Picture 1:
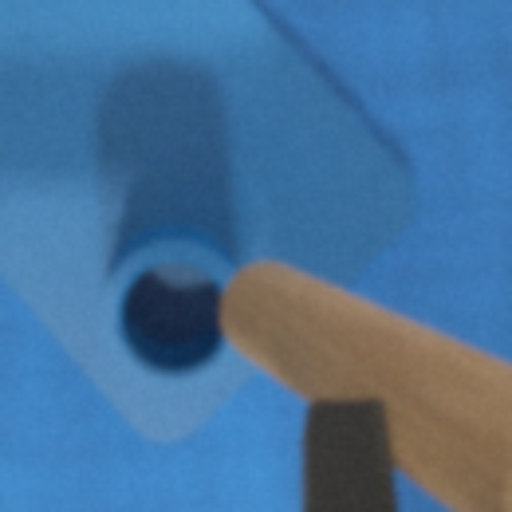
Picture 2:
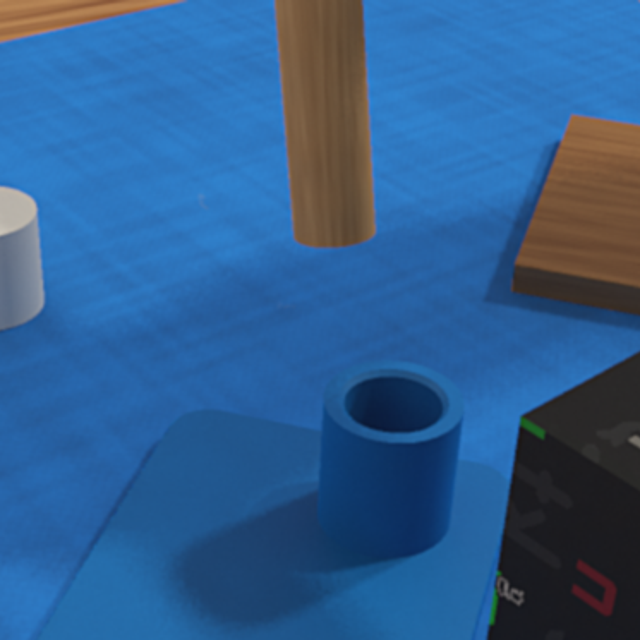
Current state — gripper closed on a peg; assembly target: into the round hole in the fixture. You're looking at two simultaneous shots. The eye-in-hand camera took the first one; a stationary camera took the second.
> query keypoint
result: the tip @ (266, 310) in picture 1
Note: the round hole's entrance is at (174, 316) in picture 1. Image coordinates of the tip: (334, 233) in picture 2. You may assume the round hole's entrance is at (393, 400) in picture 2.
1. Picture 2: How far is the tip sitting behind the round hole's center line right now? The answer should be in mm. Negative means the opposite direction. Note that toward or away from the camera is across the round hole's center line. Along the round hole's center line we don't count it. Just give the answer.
6

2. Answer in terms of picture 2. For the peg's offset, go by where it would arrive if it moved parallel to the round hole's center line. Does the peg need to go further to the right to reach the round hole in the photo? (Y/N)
Y

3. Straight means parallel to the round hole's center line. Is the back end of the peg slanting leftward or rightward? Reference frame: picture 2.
It slants leftward.

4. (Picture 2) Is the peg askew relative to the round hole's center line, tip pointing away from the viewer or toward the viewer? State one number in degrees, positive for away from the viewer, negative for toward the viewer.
-9

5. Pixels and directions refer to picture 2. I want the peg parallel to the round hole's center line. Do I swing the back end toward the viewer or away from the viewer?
Toward
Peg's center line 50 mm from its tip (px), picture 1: (441, 412)
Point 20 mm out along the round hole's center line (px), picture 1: (176, 346)
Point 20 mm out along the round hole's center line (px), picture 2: (404, 280)
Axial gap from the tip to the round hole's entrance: 23 mm
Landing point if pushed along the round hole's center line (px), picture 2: (327, 372)
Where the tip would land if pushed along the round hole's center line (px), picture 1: (252, 281)
